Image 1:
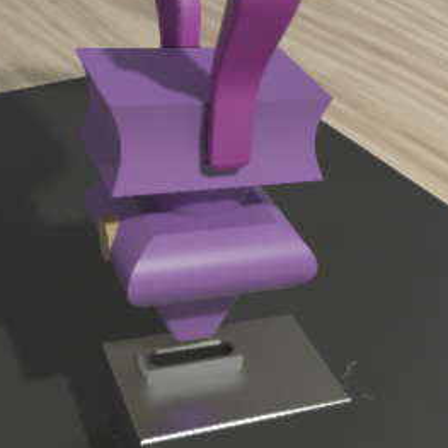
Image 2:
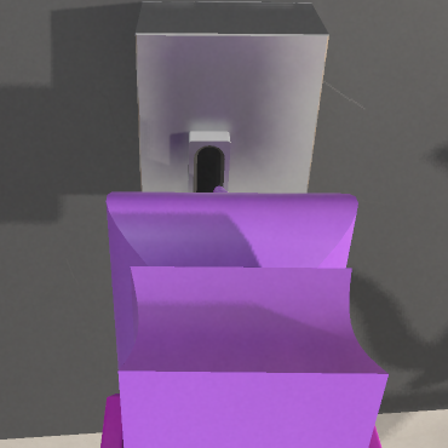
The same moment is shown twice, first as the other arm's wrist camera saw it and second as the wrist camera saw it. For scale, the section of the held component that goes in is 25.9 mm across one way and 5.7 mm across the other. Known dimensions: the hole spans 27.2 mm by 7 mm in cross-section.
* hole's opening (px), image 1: [191, 352]
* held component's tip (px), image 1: [194, 335]
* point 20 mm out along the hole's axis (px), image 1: [193, 301]
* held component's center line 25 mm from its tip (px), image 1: [196, 269]
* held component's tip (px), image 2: [218, 205]
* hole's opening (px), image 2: [208, 188]
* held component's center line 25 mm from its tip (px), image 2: [223, 260]
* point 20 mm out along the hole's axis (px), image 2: [209, 228]
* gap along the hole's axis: 9 mm
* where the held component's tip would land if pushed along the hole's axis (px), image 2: [217, 188]
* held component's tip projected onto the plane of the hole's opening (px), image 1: [193, 357]
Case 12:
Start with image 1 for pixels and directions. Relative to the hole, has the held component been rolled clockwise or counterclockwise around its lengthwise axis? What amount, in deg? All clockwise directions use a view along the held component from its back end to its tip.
0°
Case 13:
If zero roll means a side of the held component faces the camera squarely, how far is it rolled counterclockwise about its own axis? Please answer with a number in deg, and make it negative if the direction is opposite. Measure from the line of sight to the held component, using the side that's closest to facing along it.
18
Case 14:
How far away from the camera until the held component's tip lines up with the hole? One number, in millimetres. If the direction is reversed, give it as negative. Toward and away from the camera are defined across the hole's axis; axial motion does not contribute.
3
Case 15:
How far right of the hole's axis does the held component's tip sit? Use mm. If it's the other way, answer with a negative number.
1
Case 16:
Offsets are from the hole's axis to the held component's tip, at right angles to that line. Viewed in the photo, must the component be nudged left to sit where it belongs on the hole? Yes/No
Yes
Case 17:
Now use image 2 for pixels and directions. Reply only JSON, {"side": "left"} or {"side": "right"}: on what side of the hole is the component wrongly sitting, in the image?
{"side": "right"}
